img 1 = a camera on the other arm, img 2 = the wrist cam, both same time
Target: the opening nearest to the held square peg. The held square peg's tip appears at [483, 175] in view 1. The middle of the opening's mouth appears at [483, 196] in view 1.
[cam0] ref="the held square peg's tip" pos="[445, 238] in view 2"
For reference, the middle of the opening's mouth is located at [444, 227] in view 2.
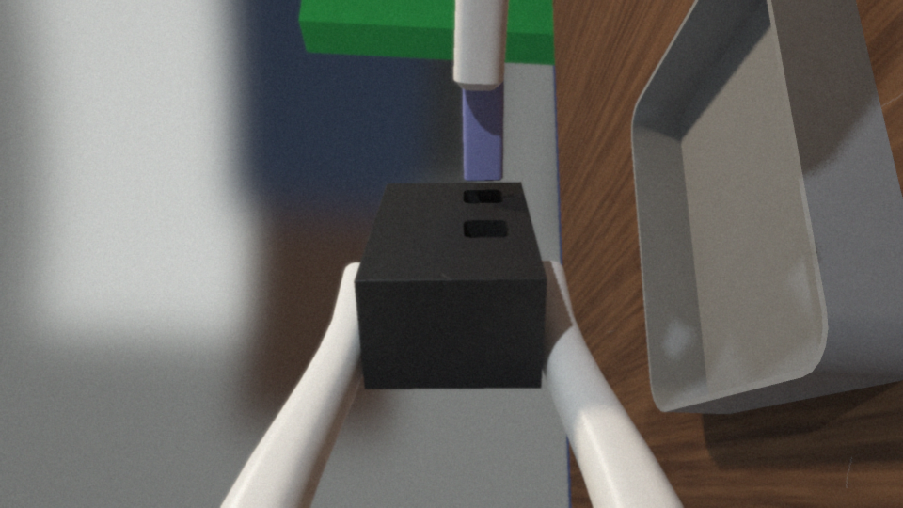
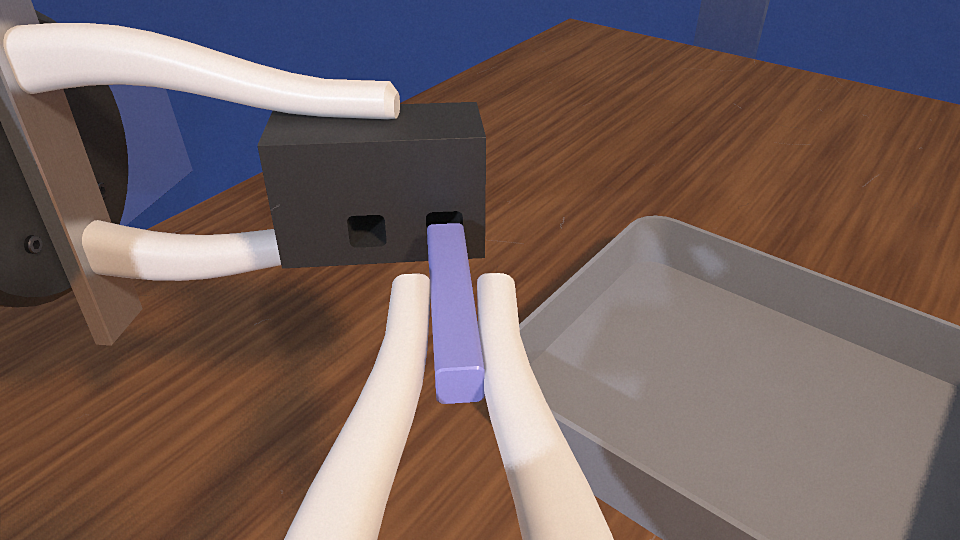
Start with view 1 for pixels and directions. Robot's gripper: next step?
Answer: It's lined up and straight, so guide it straight in.
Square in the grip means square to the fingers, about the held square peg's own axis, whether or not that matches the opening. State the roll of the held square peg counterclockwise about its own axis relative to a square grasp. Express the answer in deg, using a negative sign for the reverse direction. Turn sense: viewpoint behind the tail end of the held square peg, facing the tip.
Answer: 0
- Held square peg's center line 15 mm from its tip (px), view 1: [483, 109]
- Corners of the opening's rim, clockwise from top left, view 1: [463, 190], [501, 189], [503, 203], [463, 203]
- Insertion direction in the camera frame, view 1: [0.02, 0.90, 0.43]
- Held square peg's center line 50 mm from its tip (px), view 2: [460, 383]
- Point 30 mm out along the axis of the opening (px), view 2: [452, 300]
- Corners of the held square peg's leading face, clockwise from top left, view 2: [426, 223], [463, 222], [463, 253], [428, 254]
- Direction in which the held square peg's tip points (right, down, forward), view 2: [-0.09, -0.56, 0.82]
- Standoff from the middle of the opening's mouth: 5.1 mm
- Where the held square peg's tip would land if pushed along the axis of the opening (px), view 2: [444, 227]
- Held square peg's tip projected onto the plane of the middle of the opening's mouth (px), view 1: [483, 196]
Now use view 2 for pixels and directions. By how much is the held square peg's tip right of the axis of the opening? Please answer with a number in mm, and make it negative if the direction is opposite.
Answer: -0.1
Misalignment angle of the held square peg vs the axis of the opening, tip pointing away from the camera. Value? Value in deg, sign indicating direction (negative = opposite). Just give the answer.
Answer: 0
